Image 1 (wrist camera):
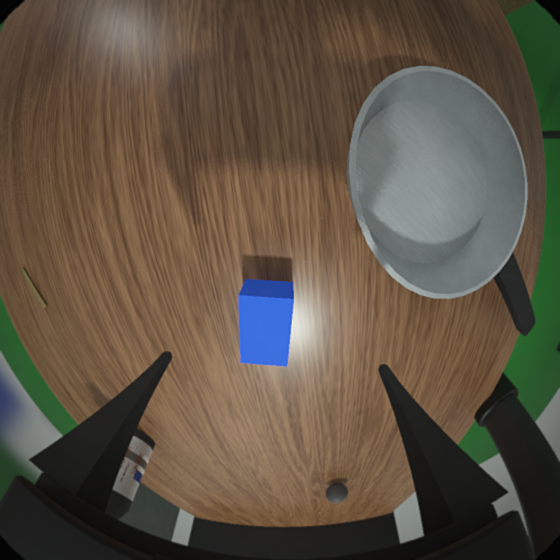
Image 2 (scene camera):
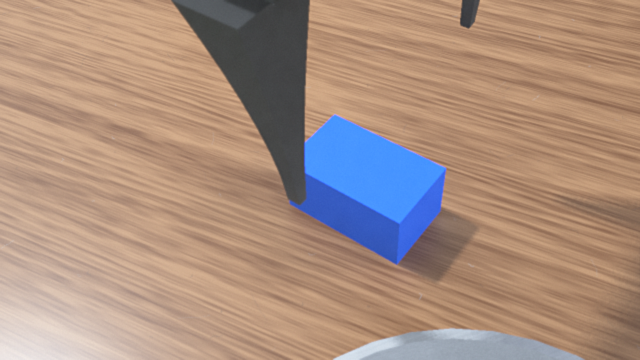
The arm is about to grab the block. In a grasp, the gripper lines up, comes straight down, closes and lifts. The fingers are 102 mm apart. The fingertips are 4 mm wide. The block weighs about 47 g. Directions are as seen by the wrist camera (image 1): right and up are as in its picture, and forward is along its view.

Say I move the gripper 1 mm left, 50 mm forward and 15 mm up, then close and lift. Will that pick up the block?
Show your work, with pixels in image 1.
Open fingertips: (200, 312) and (350, 321)
Their height above the table: 24 mm
Way in: clear.
The fingers overlap it by 3 mm from their tips.
Width at the pads: 34 mm
Once gripped, the pads press on it head-on.
Weight: about 47 g
Center of mass: (266, 323), 11 mm horizontally from the middle of where it's gripped
The pads can hold that.
Answer: Yes.

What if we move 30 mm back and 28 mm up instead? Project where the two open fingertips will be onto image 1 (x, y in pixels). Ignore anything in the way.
(133, 303) and (416, 320)

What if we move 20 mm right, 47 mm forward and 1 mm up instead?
(228, 334) and (378, 340)

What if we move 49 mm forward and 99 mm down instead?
(214, 447) and (339, 453)
